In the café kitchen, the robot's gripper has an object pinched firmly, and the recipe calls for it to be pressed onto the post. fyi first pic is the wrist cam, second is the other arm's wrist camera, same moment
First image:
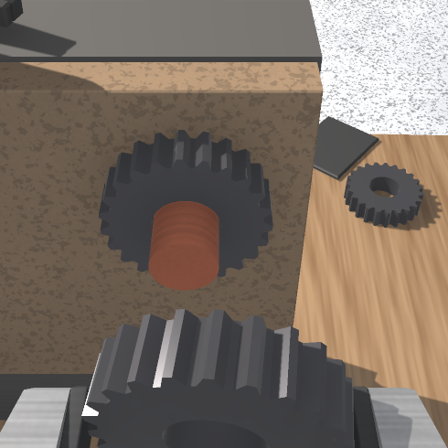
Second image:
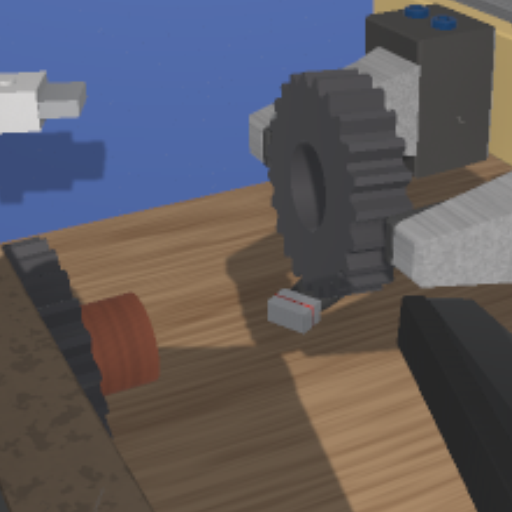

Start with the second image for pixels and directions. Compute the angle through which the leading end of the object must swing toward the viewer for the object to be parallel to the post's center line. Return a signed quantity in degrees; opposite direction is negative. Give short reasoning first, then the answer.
Leading end at (307, 186)
10 mm back along its center line: (370, 178)
If it were straight, that would be at (366, 171)
The difference has a component of 2.4 px toward the viewer
At about 3.44 px/mm, that's 2.4 / 3.44 = 0.7 mm
Its back end leans asin(0.7 / 10) = 4° that way, so its leading end points away from the viewer
=> 4

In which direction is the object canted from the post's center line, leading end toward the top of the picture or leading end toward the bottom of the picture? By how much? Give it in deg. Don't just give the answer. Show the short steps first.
Leading end at (307, 186)
10 mm back along its center line: (370, 178)
If it were straight, that would be at (366, 171)
The difference has a component of 8.8 px toward the bottom of the picture
At about 6.87 px/mm, that's 8.8 / 6.87 = 1.3 mm
Its back end leans asin(1.3 / 10) = 7° that way, so its leading end points toward the top of the picture
=> Up, 7°

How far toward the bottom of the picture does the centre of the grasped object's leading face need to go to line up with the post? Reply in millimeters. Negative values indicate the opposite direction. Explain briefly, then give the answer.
Leading end at (307, 186), post at (142, 336)
Gap along the axis ≈ 28.9 mm
Pushed straight on, it lands at (116, 234)
Its miss has a component of 105.4 px toward the top of the picture
Scale that way ≈ 7.58 px/mm
Offset = 105.4 / 7.58 = 13.9 mm
=> 13.9
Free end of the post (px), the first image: (183, 268)
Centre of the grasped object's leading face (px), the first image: (223, 379)
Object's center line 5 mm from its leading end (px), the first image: (218, 417)
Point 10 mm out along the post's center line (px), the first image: (181, 315)
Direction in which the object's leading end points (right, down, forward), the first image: [0.13, -0.71, 0.70]
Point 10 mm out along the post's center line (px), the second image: (210, 316)
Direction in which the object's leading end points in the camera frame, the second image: [-0.97, 0.11, -0.22]
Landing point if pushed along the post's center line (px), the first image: (223, 218)
